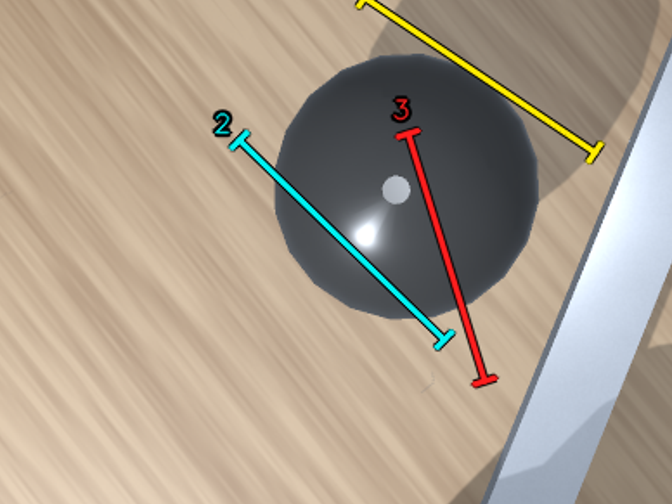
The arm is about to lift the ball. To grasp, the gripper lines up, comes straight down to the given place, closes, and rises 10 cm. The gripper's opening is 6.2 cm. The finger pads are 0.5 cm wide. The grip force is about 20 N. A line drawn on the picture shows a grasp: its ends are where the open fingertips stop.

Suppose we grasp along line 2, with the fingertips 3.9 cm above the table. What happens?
It slips out as the fingers close.
